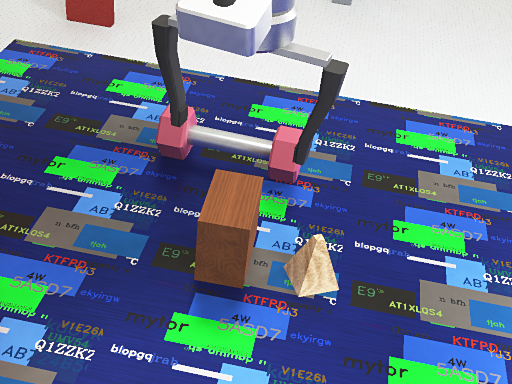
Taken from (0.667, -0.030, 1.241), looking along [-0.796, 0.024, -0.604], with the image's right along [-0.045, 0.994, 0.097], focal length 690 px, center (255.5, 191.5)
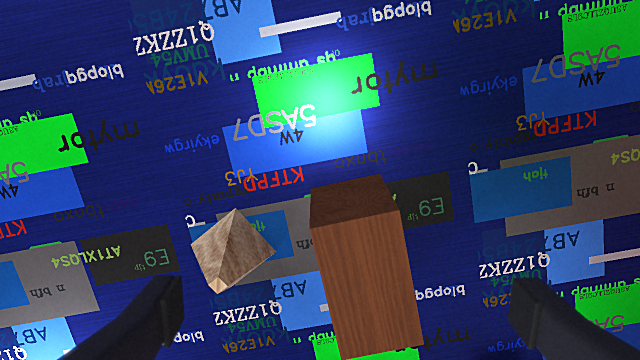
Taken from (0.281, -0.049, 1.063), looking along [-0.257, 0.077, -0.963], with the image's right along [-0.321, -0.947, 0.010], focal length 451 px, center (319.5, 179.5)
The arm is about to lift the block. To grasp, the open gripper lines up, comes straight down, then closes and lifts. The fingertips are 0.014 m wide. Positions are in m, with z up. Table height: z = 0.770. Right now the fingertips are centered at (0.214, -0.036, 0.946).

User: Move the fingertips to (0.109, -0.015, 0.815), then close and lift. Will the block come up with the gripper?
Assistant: No

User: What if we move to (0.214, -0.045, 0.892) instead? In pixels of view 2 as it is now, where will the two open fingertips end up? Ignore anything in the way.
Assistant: (243, 220) and (478, 222)

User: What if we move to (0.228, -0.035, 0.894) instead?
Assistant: (204, 198) and (445, 200)

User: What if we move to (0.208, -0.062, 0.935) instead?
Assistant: (279, 267) and (581, 270)
